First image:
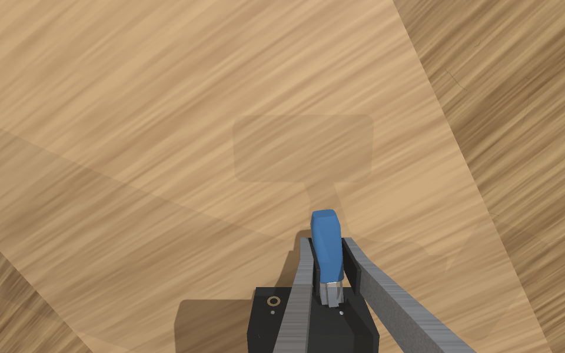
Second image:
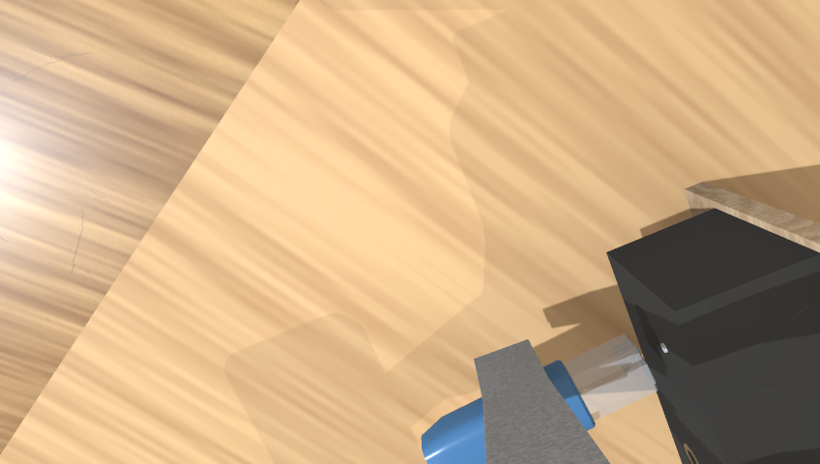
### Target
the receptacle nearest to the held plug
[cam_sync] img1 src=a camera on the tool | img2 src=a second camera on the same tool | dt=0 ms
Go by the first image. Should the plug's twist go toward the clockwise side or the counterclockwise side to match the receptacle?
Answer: clockwise
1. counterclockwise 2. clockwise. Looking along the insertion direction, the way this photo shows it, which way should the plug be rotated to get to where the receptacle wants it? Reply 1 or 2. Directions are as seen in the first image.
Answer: 2
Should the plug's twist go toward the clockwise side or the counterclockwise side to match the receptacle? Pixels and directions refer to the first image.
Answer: clockwise
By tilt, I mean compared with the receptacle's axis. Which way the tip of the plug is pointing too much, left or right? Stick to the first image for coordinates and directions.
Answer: It points too much to the right.
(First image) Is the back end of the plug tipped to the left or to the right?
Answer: left
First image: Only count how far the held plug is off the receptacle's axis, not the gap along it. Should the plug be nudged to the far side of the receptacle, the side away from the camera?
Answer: Yes
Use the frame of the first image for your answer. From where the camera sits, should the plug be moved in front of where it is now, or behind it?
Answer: behind
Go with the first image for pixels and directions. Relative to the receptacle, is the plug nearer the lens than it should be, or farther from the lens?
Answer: Nearer
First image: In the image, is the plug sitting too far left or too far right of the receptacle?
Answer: Left
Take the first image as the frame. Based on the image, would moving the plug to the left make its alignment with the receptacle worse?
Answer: Yes
